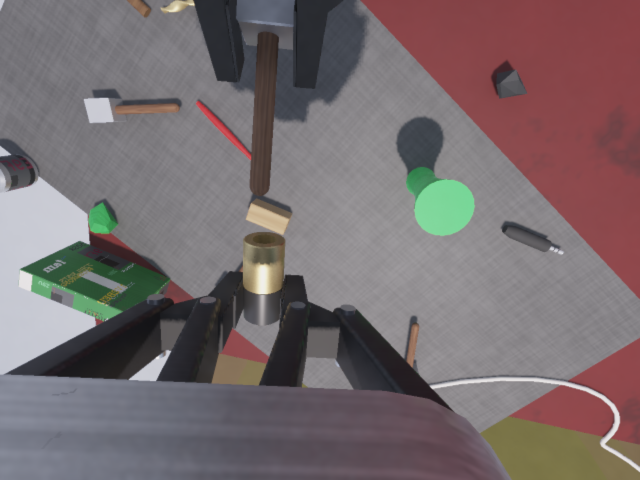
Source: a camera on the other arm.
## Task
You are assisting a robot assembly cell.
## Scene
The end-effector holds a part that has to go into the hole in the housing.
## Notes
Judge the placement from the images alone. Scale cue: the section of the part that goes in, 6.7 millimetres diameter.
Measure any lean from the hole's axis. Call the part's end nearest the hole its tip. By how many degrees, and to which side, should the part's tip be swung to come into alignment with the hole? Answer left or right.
2 degrees, right
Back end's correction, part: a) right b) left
b
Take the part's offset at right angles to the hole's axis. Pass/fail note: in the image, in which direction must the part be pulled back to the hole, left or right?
Right
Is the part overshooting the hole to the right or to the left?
left
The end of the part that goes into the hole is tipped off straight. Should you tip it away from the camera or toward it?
away
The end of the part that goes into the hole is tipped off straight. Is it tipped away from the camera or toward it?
toward
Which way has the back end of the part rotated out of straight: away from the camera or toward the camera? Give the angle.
Away from the camera, 15°
